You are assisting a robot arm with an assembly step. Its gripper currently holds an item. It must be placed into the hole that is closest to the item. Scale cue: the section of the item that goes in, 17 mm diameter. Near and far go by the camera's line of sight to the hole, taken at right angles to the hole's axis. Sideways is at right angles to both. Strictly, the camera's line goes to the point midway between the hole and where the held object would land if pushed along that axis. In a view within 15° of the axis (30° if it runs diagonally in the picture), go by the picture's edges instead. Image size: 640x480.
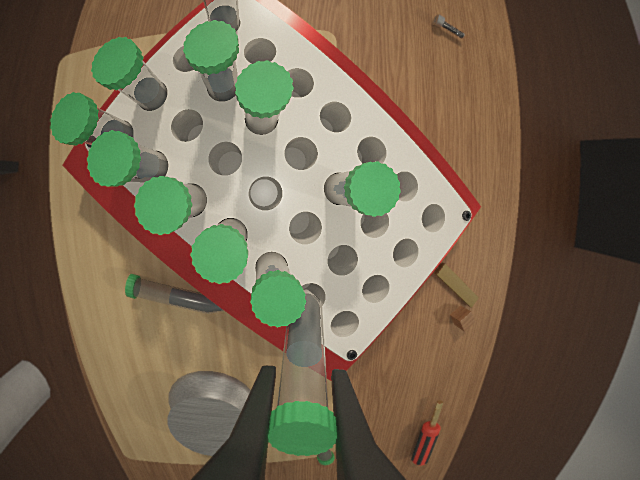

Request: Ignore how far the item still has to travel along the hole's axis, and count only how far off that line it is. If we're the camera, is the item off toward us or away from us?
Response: toward us
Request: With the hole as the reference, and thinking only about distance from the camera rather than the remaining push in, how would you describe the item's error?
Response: Closer to the camera than the target
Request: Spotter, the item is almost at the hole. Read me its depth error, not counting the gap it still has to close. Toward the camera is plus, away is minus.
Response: +5.5 mm
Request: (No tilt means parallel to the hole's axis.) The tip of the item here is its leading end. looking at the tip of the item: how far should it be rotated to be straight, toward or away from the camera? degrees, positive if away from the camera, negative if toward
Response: +5.0°
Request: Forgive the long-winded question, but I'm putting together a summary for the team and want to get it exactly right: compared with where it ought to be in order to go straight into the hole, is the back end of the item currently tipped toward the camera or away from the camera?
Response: Away
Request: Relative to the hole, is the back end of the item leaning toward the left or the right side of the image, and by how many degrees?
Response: Toward the left side, 13.5 degrees
